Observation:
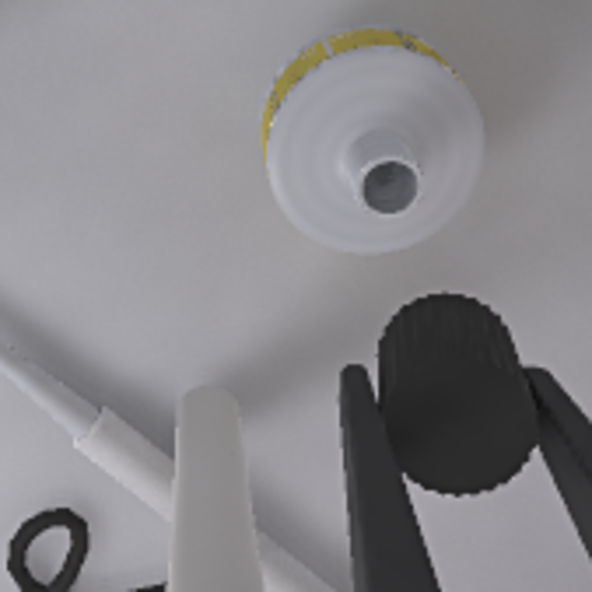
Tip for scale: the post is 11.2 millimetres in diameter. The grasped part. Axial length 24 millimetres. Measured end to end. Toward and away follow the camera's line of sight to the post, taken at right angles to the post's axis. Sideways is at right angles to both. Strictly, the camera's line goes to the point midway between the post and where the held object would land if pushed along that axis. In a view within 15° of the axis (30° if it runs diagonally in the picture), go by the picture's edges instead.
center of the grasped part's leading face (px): [444, 354]
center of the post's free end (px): [390, 187]
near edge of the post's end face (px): [377, 159]
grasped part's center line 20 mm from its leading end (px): [455, 413]
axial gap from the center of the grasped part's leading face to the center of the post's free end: 48.2 mm
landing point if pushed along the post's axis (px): [387, 222]
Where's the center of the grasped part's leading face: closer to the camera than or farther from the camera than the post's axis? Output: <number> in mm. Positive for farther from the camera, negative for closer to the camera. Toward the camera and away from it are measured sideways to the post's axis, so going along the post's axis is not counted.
5.6
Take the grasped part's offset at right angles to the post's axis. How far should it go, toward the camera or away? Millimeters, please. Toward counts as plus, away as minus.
+5.6 mm
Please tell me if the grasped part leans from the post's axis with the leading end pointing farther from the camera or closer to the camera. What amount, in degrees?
farther, 10 degrees
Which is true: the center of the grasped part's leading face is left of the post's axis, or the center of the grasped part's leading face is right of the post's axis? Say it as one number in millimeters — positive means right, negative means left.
-2.6
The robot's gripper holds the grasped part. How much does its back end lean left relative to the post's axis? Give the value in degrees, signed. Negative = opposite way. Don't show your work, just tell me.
4
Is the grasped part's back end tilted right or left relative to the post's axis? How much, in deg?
left, 4 degrees
